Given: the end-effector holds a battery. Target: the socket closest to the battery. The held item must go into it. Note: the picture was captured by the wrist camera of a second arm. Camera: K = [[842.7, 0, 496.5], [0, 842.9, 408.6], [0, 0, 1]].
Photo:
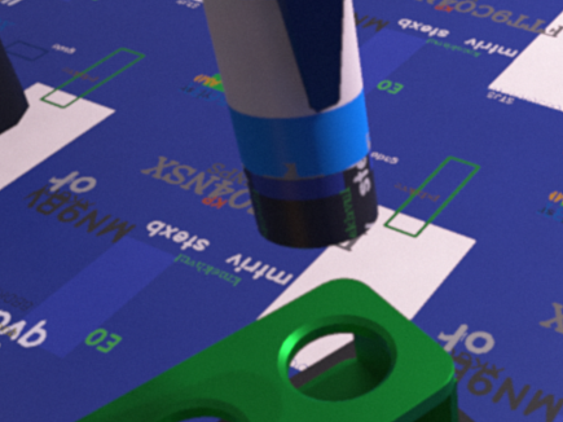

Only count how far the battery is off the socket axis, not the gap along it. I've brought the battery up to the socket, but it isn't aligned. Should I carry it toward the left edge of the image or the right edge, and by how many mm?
The left edge, 2 mm

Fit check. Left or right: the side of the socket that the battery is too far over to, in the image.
Right

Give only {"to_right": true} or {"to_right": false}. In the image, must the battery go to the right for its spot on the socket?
{"to_right": false}

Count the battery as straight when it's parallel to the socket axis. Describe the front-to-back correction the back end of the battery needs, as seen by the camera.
Leaning toward the camera

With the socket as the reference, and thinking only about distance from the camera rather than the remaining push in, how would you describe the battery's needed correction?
Closer to the camera
